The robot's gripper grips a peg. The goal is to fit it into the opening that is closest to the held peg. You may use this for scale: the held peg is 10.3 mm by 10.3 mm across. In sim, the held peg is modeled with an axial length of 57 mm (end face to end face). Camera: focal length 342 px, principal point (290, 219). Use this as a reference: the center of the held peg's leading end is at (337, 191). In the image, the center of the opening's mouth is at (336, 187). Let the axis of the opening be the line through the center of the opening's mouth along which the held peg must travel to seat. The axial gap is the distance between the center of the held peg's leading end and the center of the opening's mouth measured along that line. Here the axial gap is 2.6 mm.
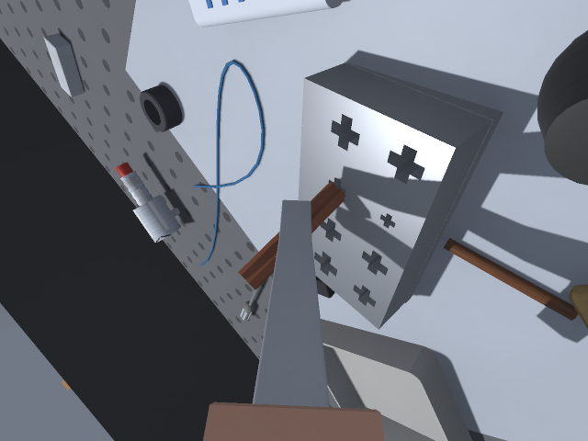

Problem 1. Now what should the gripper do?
Tilt the peg's tail end 12° toward the top of the picture and 17° toward the viewer, pivoting on its tip. Twist it 29° clockwise, as seen from its tail end. Shift the peg 1.4 mm toward the top of the picture and 2.2 mm away from the viewer. Then push it straight in.

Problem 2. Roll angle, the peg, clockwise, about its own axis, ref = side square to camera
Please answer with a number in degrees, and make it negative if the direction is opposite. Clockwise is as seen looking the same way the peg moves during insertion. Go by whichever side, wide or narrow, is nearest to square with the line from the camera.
31

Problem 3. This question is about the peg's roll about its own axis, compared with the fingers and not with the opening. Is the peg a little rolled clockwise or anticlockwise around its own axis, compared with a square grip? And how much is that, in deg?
anticlockwise, 29°
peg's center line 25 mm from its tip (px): (299, 228)
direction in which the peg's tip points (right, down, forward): [0.70, -0.68, 0.21]
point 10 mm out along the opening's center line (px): (321, 197)
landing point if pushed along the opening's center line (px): (340, 188)
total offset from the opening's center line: 2.6 mm
